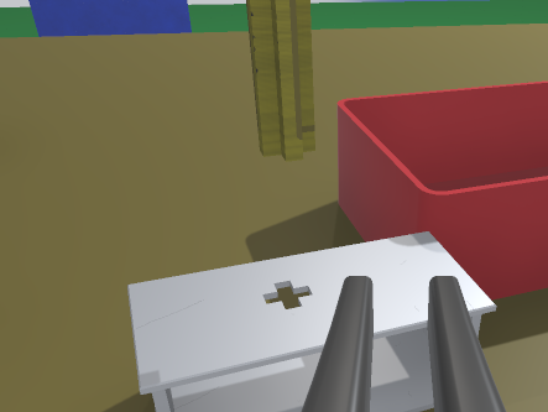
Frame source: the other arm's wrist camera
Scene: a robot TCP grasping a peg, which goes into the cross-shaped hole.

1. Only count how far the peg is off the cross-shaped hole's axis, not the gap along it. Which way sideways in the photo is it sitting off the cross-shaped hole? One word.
right
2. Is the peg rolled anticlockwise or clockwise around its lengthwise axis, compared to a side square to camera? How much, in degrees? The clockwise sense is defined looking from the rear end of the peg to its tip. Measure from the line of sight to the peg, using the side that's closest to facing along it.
13° anticlockwise
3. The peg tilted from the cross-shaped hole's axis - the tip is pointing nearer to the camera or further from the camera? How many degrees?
0°
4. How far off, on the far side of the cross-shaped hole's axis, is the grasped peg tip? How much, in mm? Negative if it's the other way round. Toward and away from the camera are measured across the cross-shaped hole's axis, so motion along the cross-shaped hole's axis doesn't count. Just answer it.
0.6
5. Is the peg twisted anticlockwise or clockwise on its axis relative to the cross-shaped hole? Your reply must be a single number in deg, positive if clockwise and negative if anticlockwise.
0
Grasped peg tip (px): [287, 150]
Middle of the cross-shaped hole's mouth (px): [287, 294]
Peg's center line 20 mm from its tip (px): [282, 62]
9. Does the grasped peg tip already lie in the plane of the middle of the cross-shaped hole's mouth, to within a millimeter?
No
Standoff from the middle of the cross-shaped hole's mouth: 41.3 mm
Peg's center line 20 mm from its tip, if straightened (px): [282, 62]
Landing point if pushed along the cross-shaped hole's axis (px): [296, 292]
